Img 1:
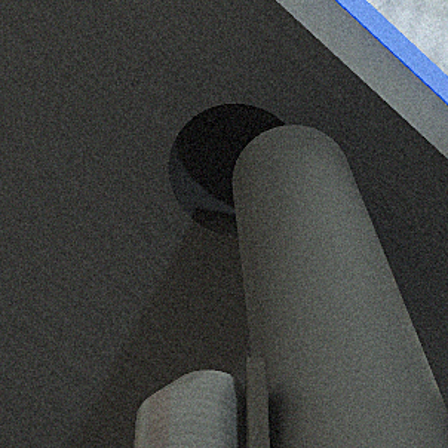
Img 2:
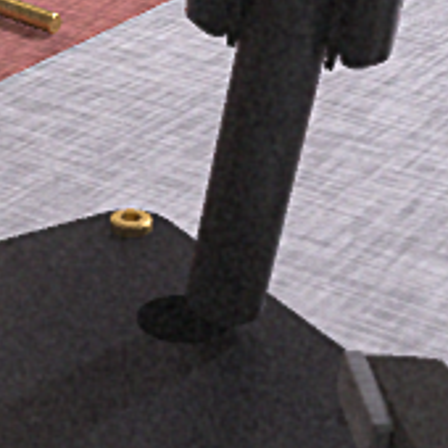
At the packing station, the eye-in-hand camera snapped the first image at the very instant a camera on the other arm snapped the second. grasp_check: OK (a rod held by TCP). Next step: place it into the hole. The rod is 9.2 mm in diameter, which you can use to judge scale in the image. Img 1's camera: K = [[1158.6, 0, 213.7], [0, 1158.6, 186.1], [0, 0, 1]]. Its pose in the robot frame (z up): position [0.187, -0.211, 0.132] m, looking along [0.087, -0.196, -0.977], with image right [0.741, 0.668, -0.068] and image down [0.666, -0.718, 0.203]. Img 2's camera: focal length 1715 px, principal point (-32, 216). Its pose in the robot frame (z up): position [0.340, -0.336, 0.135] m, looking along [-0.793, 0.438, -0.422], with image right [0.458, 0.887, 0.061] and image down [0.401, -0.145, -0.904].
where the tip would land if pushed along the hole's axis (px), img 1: (291, 168)
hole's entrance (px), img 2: (183, 318)
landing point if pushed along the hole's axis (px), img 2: (221, 323)
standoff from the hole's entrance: 2.0 mm
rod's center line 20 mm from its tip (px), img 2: (254, 167)

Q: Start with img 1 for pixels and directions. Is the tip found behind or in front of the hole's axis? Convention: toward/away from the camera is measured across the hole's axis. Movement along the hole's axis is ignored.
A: in front
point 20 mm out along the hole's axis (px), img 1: (201, 251)
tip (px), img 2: (221, 309)
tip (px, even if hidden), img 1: (289, 175)
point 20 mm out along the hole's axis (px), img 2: (189, 166)
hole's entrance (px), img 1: (236, 171)

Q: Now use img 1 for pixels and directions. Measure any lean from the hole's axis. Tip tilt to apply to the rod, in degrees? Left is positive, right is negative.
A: -10°

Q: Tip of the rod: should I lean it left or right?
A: Right.

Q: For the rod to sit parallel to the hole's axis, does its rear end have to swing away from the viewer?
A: no

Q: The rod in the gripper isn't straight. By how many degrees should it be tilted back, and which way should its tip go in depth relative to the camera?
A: 2°, tip away from the camera
